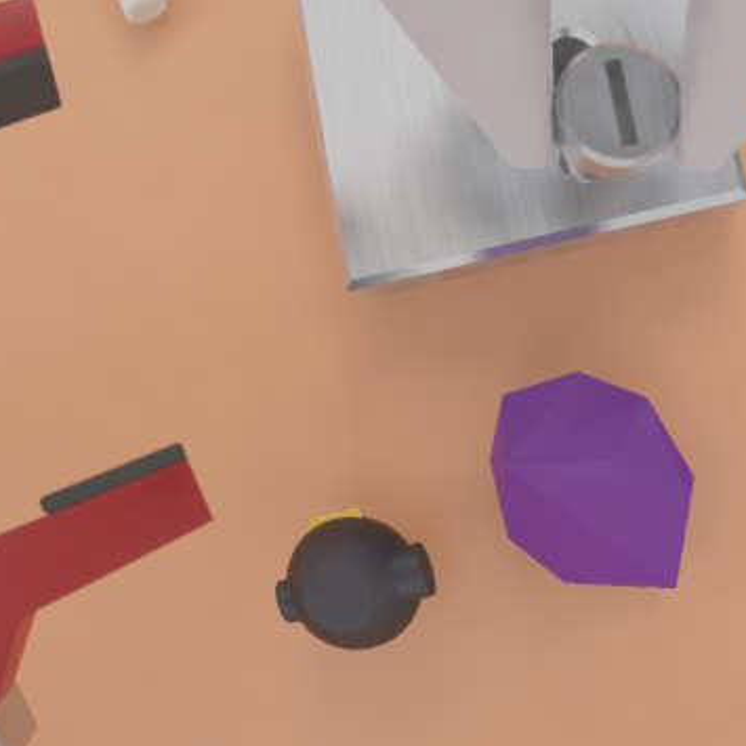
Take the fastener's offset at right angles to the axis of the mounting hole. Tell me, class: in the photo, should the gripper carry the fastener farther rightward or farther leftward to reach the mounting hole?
It should carry it farther leftward.
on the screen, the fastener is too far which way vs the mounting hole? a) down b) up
a
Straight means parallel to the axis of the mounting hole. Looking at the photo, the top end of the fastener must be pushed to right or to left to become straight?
left
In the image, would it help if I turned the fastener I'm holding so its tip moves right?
Yes
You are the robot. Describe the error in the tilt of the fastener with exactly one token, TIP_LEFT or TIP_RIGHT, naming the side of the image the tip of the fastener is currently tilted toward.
TIP_LEFT
